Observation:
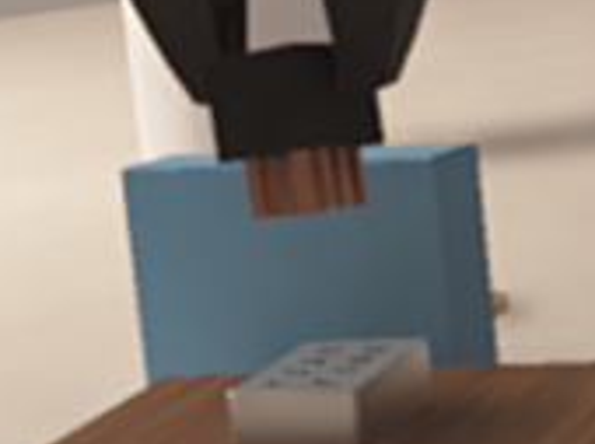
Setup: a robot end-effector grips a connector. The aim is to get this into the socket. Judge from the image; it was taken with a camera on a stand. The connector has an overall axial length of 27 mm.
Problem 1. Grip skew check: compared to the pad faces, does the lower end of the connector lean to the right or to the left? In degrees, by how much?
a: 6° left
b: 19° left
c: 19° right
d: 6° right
d
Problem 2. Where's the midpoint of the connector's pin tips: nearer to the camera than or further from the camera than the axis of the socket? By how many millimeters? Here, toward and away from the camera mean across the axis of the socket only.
Unclear from this view: somewhere between 4.0 mm nearer and 9.0 mm further. A closer look or another angle would help.
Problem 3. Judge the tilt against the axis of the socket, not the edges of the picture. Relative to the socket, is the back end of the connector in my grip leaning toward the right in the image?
No
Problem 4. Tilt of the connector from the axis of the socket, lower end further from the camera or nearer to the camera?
Nearer
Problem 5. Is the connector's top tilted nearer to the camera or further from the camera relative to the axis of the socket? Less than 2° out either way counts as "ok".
Further
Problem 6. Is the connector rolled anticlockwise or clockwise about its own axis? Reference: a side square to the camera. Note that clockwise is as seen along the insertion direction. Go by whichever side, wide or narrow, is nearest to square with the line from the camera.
Clockwise
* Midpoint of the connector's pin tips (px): [312, 212]
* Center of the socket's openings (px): [329, 364]
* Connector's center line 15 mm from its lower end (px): [299, 123]
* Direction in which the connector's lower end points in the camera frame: [0.15, 0.99, 0.03]
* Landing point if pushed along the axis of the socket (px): [329, 365]
